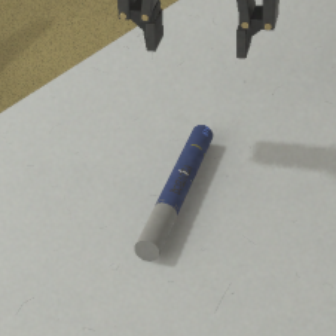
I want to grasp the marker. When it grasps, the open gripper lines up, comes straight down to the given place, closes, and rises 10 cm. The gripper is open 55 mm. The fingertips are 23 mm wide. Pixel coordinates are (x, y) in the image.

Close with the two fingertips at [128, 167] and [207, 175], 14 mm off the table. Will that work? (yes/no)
no
